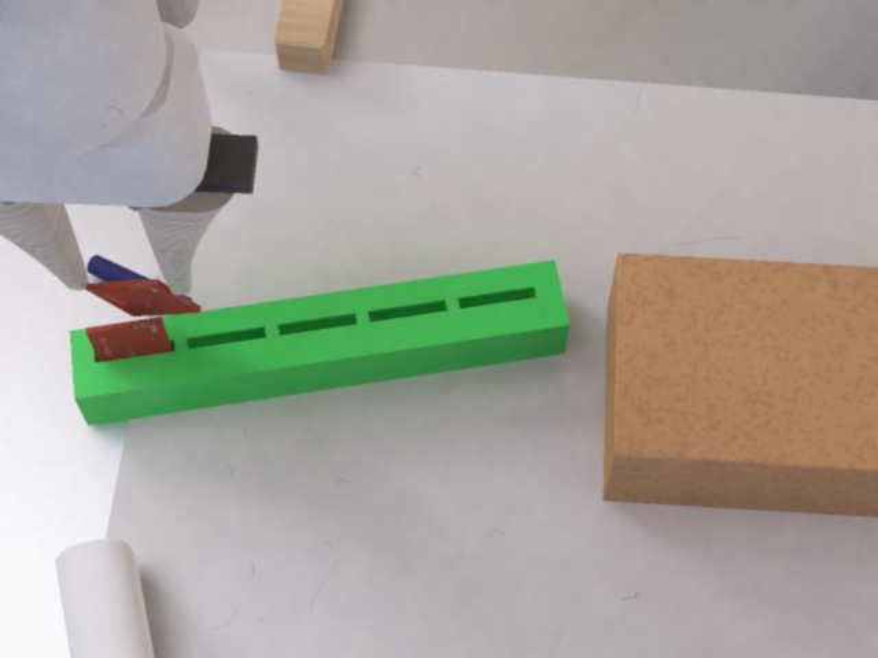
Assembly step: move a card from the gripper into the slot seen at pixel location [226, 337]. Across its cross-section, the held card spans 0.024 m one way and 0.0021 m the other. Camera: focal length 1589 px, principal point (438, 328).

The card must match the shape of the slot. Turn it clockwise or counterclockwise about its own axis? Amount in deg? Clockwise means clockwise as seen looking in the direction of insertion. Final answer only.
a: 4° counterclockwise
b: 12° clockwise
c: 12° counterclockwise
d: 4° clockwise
c

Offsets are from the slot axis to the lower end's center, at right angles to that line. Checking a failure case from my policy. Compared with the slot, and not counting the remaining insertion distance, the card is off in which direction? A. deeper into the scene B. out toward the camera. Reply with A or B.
A

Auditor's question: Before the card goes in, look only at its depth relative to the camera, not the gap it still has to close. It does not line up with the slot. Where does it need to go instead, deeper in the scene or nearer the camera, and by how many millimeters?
Nearer the camera, 10 mm

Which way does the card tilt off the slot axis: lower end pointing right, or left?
Right

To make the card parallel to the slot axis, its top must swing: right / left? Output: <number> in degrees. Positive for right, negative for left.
19

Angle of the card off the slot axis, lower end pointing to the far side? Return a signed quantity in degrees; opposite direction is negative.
5

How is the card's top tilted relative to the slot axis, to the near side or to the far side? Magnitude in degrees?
5° to the near side
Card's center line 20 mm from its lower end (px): (139, 295)
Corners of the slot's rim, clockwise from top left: (186, 338), (264, 326), (266, 337), (187, 348)
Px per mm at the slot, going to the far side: 2.7
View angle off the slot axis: 27°
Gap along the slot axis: 10 mm
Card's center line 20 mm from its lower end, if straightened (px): (157, 282)
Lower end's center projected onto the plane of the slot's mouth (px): (171, 325)
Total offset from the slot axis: 19 mm
